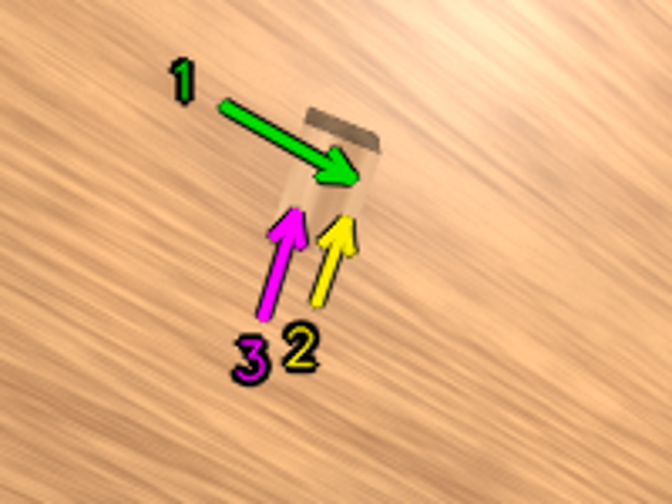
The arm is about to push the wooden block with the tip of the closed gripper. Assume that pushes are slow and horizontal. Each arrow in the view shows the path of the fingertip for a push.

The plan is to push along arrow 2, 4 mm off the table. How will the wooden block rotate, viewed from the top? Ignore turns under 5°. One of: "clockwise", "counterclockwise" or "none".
counterclockwise
